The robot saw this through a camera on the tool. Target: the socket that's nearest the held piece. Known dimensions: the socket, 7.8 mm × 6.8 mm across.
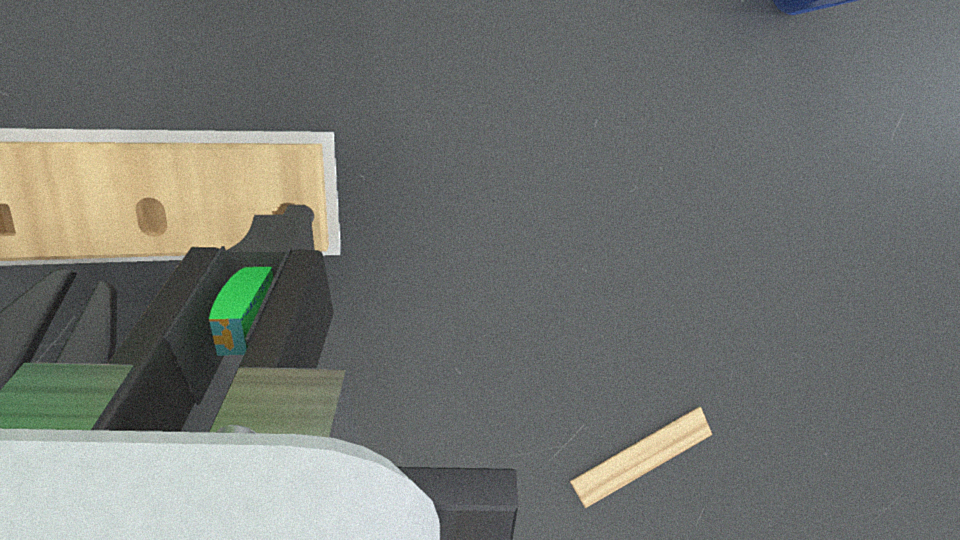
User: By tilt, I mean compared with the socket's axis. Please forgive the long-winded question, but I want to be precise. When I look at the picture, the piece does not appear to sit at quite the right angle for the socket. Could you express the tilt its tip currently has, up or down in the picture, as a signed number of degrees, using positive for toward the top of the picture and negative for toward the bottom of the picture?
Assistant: +10°
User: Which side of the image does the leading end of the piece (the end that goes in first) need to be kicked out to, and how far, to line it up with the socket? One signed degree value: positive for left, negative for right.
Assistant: 6°
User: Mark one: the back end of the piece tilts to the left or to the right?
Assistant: left
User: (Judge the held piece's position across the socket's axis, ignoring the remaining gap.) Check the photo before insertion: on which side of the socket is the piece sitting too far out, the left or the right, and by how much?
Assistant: The right, 4.3 mm
